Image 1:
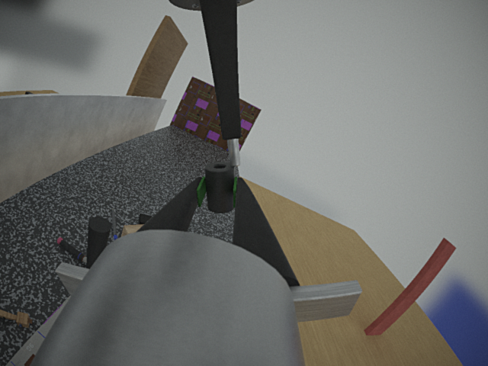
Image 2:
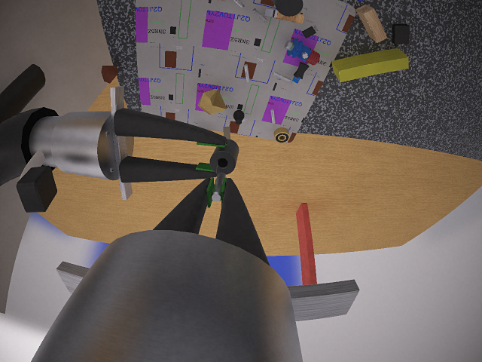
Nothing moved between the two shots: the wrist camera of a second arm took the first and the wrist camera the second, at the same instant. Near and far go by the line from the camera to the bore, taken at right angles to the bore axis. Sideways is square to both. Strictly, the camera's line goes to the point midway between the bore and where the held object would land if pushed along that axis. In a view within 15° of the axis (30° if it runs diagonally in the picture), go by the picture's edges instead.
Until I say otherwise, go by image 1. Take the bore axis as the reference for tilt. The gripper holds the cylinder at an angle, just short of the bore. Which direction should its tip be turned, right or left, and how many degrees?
Left, 6 degrees
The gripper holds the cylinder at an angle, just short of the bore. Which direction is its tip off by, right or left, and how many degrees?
Right, 6 degrees
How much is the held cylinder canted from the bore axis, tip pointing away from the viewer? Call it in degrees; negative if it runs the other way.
-3
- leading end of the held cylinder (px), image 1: [235, 165]
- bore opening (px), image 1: [219, 166]
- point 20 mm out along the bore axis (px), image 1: [218, 137]
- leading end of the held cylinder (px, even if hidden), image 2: [221, 176]
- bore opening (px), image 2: [222, 163]
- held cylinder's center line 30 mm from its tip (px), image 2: [217, 192]
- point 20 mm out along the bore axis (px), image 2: [218, 174]
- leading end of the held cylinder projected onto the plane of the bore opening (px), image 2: [221, 175]
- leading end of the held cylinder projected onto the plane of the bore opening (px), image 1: [235, 166]
